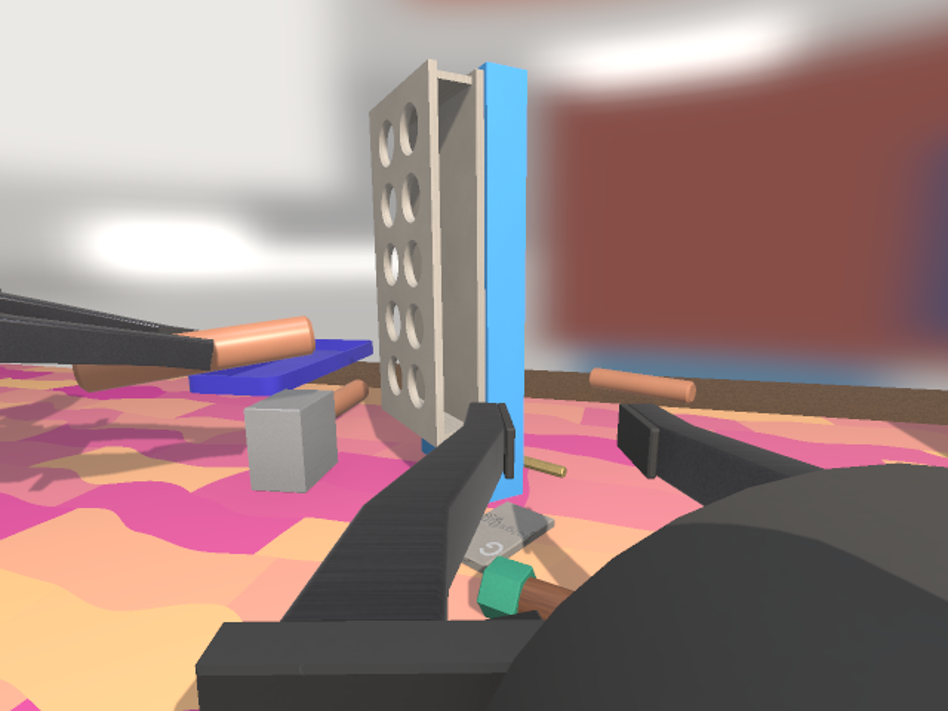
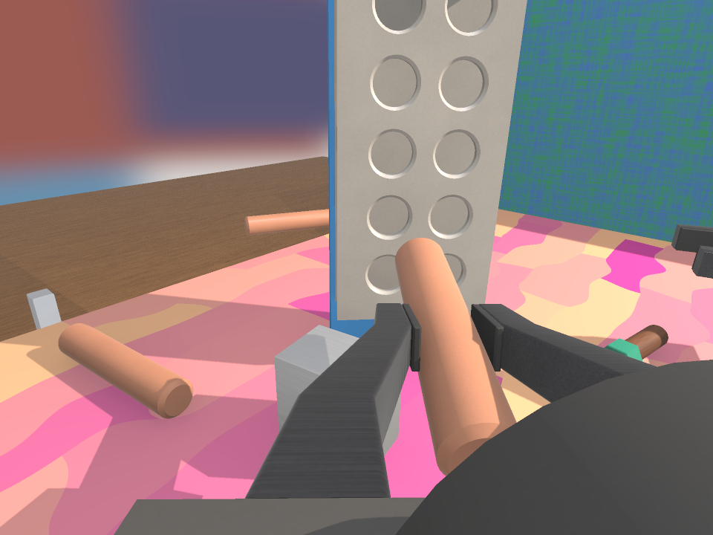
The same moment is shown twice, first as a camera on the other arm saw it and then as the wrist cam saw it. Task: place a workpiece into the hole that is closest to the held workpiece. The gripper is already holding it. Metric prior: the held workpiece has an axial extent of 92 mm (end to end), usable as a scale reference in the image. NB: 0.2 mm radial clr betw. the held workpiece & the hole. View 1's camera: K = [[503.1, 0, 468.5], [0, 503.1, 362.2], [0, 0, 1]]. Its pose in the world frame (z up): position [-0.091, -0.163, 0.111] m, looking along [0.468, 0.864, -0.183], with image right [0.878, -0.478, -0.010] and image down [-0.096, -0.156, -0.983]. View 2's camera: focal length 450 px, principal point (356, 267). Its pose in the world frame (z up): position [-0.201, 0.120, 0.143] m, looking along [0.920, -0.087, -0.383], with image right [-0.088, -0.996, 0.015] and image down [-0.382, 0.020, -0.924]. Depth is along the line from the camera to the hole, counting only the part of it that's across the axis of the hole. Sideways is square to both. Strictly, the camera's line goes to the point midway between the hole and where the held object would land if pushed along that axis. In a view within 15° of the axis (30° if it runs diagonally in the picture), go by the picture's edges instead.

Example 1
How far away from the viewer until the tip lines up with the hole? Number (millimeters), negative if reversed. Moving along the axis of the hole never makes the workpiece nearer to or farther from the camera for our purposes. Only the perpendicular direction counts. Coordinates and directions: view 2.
-5.4
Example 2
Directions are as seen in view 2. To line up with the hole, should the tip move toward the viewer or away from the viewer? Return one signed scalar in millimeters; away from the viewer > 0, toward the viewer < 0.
-5.4
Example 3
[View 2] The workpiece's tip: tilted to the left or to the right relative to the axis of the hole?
right
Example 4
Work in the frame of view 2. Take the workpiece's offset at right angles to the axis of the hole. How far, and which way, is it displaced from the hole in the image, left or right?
2.2 mm right
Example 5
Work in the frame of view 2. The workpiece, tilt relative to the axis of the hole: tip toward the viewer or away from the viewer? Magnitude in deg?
3° toward
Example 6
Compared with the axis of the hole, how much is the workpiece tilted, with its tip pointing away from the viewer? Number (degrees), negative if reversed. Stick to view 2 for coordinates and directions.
-3
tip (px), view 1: (312, 334)
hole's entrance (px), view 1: (393, 321)
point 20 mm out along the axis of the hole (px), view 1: (355, 323)
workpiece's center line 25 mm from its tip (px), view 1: (256, 343)
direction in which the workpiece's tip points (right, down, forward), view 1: [0.90, -0.18, 0.39]
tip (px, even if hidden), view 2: (418, 257)
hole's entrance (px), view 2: (389, 217)
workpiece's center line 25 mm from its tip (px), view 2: (429, 291)
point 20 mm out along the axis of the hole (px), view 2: (397, 231)
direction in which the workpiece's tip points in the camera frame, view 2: [-0.02, -0.47, 0.88]
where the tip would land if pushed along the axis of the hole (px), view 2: (399, 225)
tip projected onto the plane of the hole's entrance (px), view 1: (396, 328)
